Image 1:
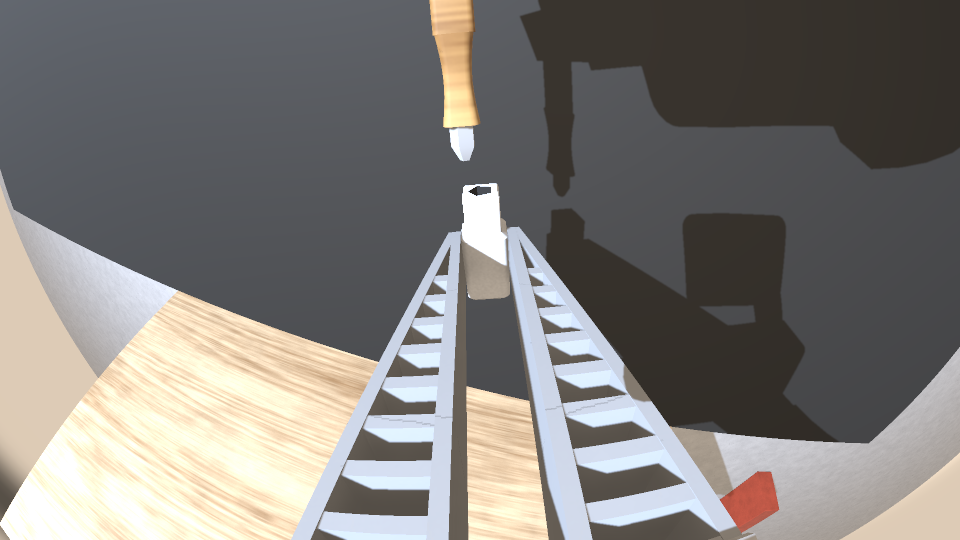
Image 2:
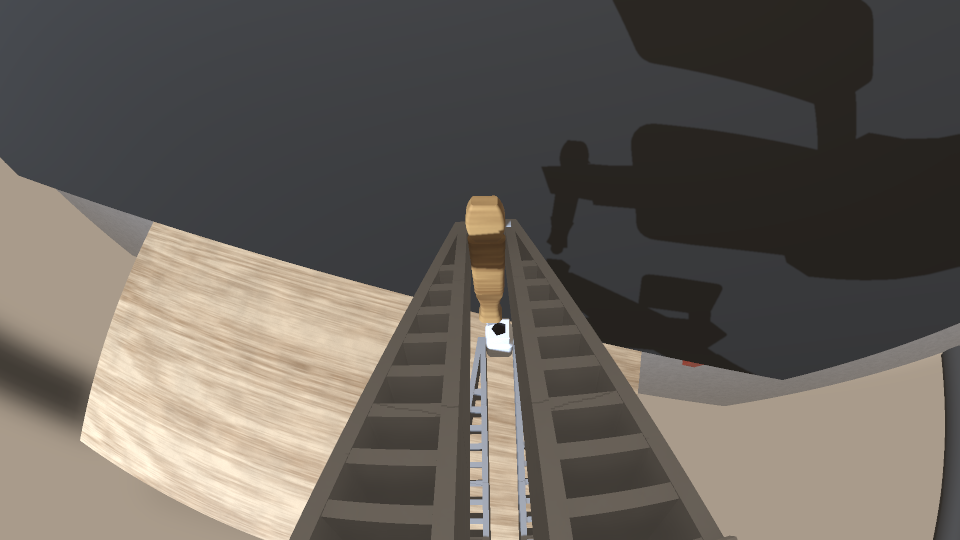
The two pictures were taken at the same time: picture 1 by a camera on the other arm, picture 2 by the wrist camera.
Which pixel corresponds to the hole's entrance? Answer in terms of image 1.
x=480, y=190
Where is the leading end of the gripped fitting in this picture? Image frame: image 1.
x=465, y=159
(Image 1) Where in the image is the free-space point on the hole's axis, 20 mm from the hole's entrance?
x=473, y=114
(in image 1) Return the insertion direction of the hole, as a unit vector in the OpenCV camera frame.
[0.08, 0.81, 0.58]
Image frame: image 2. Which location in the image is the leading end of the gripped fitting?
x=491, y=321
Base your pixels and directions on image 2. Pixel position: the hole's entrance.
x=499, y=328
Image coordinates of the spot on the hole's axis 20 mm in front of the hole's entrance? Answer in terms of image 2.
x=498, y=314
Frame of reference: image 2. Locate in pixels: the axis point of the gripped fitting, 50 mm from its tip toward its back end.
x=487, y=262
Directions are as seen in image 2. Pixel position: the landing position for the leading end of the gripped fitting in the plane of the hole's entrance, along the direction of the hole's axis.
x=491, y=327
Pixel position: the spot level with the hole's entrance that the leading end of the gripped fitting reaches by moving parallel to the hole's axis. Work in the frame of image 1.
x=468, y=190
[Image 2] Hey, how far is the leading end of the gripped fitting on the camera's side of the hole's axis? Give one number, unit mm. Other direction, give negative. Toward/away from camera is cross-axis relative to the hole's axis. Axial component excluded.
-1
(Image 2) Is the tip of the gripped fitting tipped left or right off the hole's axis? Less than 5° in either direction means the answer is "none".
none
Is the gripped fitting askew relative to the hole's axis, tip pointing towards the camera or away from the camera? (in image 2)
Towards
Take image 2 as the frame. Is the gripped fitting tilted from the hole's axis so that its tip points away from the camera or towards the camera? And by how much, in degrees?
Towards, 3°
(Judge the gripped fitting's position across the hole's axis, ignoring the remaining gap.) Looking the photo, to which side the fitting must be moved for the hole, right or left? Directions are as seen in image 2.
Right
